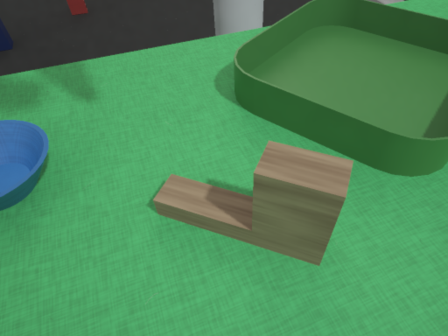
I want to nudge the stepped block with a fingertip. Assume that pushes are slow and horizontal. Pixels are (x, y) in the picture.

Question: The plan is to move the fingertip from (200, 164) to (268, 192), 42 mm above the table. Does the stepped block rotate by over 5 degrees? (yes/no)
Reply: no
